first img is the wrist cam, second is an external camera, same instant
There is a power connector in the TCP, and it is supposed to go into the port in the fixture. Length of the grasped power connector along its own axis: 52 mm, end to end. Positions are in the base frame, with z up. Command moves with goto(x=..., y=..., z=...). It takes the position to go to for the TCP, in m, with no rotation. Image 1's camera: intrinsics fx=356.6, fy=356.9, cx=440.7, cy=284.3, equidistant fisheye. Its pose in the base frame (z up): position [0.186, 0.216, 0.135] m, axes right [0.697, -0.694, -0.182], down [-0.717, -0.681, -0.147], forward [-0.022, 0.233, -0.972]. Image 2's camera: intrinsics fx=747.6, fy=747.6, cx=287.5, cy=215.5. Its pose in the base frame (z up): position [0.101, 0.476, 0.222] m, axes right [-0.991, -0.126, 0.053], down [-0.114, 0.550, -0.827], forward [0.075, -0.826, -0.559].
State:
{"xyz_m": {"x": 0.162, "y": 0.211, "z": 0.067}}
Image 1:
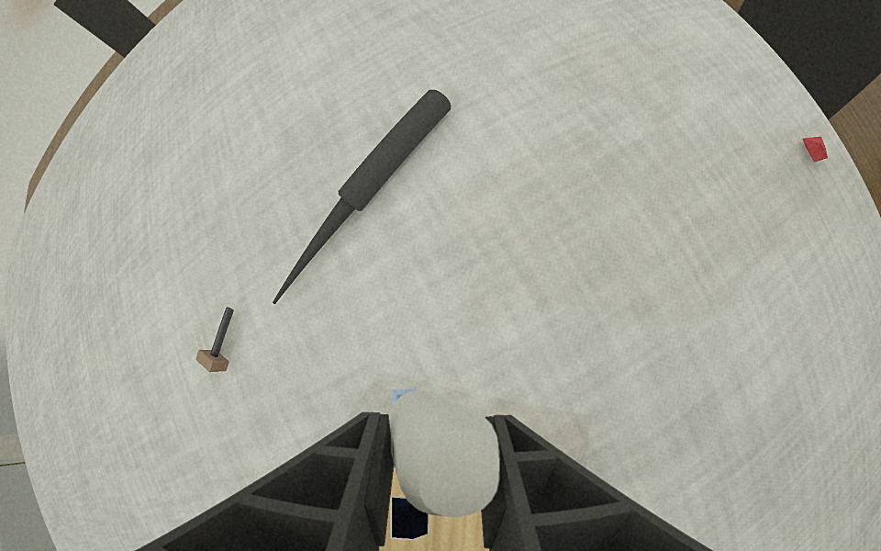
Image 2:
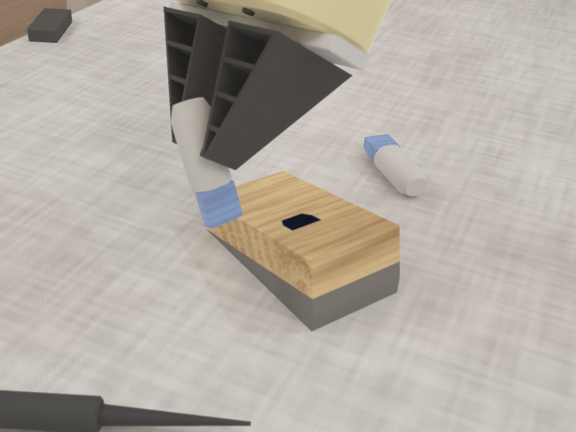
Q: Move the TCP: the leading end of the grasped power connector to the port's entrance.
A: goto(x=0.131, y=0.186, z=0.054)

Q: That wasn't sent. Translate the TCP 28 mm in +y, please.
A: goto(x=0.162, y=0.239, z=0.067)
